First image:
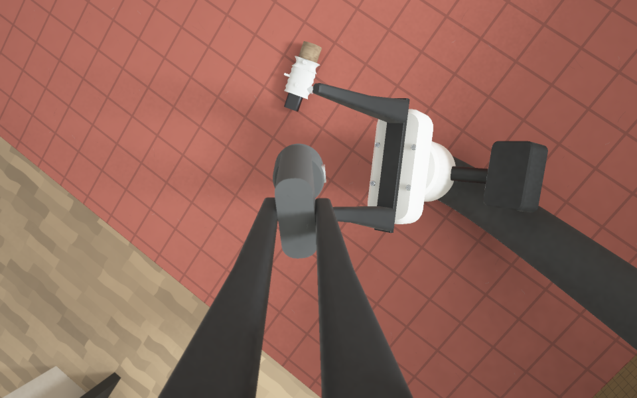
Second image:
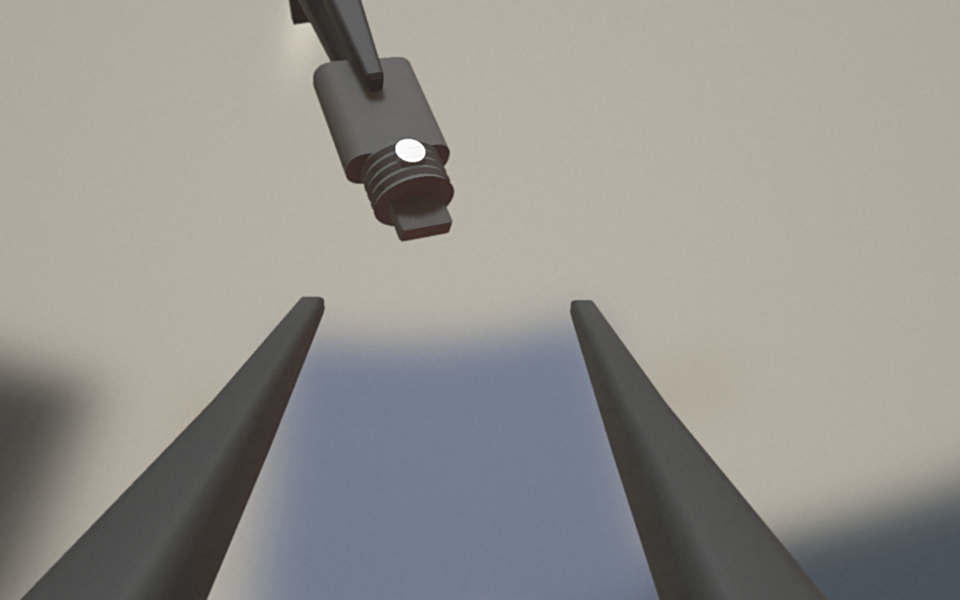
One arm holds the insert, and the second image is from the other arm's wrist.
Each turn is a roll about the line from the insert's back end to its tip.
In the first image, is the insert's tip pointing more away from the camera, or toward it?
Away
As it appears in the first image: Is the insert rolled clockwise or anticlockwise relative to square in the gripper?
Anticlockwise
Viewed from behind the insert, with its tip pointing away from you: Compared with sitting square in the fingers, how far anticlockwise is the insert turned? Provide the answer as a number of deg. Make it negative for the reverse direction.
6
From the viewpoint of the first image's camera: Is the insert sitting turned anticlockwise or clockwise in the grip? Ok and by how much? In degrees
Anticlockwise, 6°
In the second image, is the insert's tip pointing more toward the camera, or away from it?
Toward
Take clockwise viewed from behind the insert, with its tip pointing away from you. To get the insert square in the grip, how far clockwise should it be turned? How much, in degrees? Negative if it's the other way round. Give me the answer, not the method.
6
